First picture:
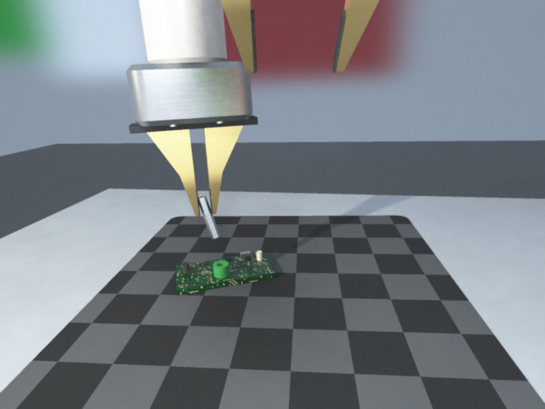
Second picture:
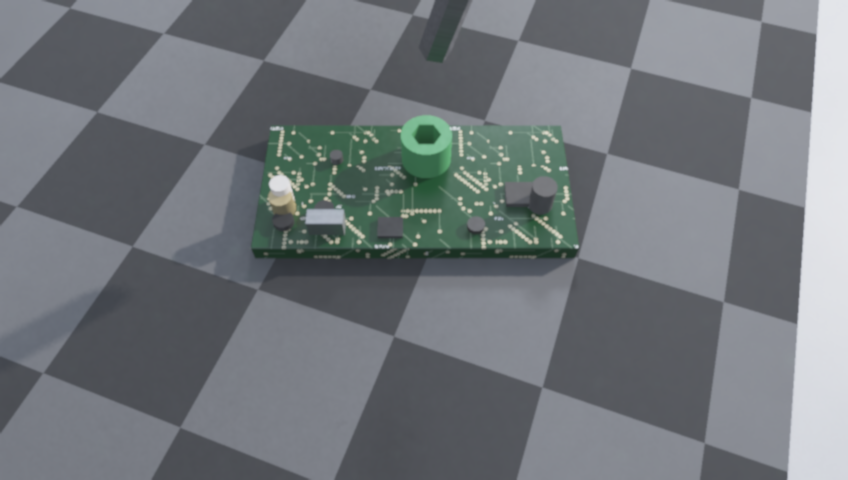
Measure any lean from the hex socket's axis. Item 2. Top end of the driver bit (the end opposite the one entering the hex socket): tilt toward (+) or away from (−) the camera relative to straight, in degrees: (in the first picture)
-10°

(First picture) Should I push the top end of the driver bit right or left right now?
Right

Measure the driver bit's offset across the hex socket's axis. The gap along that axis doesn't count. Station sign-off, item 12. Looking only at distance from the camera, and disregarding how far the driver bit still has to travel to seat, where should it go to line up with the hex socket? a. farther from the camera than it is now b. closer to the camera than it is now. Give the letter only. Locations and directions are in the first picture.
a

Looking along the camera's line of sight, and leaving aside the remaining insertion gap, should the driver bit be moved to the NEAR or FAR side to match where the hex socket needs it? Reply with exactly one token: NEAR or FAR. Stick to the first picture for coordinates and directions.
FAR

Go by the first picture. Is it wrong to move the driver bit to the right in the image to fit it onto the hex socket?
No

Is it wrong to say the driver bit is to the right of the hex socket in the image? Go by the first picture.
Yes
